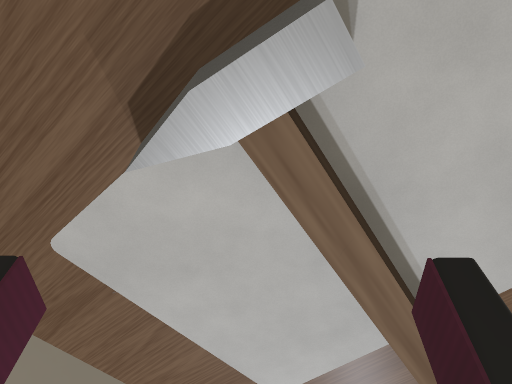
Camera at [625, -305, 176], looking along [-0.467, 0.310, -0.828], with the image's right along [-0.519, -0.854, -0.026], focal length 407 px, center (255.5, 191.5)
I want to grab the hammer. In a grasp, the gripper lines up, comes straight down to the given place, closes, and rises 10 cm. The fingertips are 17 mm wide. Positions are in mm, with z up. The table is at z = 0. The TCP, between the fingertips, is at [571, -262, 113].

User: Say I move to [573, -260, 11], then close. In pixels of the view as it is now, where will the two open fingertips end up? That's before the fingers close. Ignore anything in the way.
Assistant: [139, 107] and [339, 106]

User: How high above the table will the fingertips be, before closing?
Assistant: 11 mm

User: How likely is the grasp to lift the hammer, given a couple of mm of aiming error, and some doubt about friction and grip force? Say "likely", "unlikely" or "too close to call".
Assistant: too close to call
